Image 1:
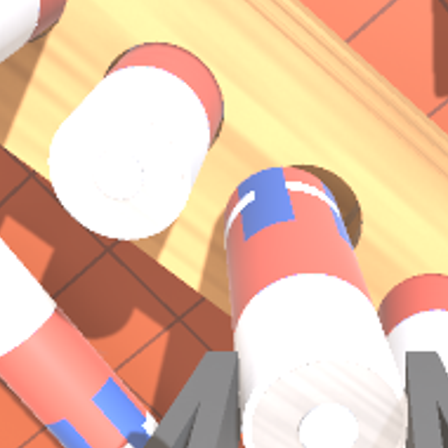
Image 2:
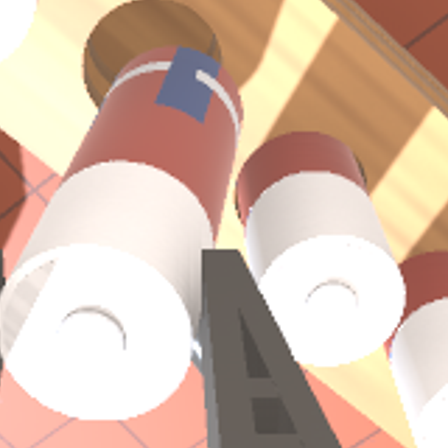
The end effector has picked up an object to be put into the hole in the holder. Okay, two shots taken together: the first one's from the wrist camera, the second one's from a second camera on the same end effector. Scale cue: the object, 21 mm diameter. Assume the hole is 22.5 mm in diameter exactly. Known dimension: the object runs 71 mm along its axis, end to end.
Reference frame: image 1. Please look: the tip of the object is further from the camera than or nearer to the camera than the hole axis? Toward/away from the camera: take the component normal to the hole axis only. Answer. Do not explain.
nearer

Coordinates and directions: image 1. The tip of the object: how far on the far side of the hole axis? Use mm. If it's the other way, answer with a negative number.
-3.1
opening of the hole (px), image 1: [304, 221]
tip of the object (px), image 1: [281, 222]
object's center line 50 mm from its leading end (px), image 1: [310, 351]
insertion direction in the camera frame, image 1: [0.00, -0.52, 0.86]
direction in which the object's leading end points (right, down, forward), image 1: [-0.14, -0.52, 0.84]
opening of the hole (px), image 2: [152, 67]
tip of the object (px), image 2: [175, 112]
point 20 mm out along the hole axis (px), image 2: [152, 110]
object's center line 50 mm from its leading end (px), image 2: [122, 254]
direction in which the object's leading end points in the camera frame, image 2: [0.14, -0.48, 0.86]
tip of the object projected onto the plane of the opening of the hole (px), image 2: [173, 90]
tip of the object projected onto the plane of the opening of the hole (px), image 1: [285, 203]

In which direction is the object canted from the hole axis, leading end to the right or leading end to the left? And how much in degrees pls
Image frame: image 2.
right, 8.3°

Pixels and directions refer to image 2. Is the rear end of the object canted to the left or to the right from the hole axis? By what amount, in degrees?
left, 8.3°
